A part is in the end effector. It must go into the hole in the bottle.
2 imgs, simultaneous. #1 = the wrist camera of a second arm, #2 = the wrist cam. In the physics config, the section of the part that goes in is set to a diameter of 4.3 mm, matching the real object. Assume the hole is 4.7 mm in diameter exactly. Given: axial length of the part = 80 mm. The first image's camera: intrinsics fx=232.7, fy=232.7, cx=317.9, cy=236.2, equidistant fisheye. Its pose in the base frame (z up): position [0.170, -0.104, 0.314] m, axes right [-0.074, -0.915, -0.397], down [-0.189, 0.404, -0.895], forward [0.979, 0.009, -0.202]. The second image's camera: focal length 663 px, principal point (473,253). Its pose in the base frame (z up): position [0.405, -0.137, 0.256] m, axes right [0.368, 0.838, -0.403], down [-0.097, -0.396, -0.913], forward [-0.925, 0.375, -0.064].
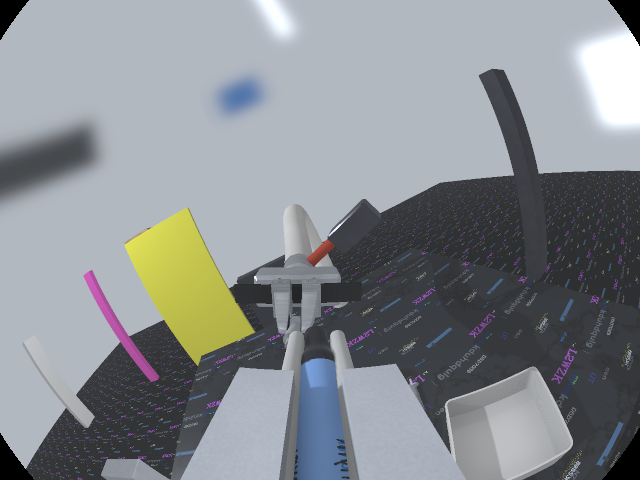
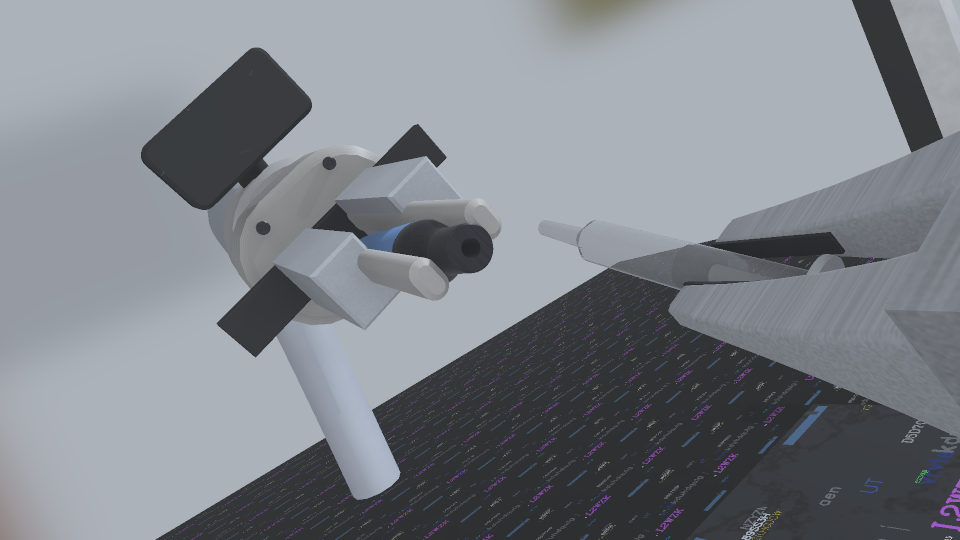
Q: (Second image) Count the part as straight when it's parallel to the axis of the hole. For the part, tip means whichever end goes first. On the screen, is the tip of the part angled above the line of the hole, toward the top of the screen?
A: Yes

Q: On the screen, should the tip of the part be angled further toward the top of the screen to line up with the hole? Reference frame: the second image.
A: No

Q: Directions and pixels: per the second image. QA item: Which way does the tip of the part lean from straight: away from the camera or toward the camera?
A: The tip leans 12° toward the camera.

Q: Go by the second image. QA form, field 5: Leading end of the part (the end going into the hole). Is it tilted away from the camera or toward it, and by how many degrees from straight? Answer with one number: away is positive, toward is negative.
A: -12°

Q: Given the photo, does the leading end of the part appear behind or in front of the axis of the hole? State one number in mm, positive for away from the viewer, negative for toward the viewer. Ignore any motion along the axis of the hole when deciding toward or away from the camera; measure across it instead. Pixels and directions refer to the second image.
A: 17.3

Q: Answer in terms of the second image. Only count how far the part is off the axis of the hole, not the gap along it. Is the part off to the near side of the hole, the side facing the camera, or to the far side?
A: far

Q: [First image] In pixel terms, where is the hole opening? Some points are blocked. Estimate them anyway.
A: (315,334)

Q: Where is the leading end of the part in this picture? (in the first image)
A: (287,346)

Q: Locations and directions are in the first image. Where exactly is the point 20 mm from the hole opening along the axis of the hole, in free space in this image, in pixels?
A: (314,316)

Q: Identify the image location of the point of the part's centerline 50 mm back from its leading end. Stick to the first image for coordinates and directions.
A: (294,329)

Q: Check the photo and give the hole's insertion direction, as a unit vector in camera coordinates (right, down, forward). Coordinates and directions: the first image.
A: [0.05, 0.14, -0.99]

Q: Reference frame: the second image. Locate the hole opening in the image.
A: (470,247)

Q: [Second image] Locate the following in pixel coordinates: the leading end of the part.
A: (543,227)

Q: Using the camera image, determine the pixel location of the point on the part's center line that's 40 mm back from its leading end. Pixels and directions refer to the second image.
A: (692,268)

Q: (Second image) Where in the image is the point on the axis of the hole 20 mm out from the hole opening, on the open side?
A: (510,242)

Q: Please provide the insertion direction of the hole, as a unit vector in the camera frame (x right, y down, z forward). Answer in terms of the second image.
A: [-0.39, 0.05, 0.92]

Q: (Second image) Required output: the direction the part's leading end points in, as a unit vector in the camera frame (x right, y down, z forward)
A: [-0.59, -0.22, 0.78]

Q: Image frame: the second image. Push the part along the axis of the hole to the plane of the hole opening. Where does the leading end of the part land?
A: (537,228)

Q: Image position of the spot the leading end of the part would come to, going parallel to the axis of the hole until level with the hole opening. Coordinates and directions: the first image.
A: (287,349)
